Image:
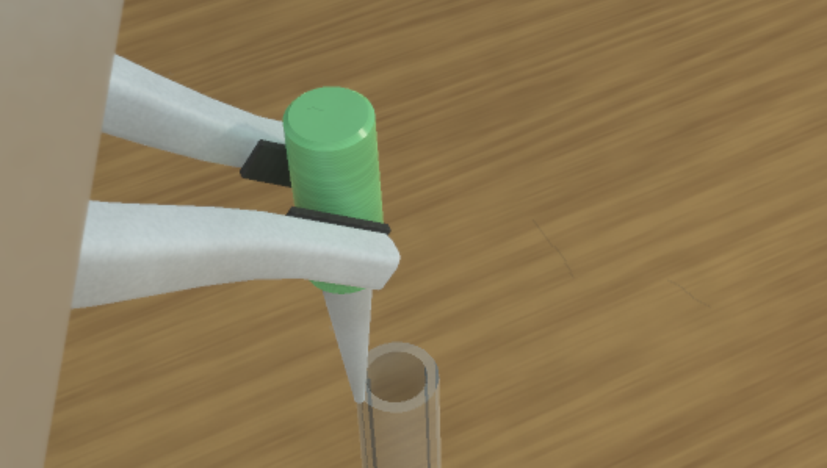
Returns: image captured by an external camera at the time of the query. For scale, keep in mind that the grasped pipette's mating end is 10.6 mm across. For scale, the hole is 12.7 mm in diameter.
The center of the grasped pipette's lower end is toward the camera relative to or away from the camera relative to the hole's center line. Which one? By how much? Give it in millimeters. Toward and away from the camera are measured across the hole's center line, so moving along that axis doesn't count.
5.2 mm toward
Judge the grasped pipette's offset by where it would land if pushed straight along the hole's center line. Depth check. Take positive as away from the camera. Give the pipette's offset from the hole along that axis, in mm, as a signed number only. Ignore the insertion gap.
-5.2
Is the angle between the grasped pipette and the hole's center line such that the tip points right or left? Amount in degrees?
1° right
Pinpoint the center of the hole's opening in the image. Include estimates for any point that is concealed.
[396, 376]
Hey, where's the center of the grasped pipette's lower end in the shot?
[359, 398]
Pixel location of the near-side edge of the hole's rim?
[398, 402]
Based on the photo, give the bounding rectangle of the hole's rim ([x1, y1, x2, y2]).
[365, 351, 427, 402]
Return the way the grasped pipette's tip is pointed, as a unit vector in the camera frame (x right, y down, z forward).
[0.04, 0.73, 0.68]
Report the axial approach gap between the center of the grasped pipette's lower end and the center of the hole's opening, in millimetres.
0.7
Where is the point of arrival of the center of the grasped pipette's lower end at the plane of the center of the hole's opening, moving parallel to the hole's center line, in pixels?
[359, 400]
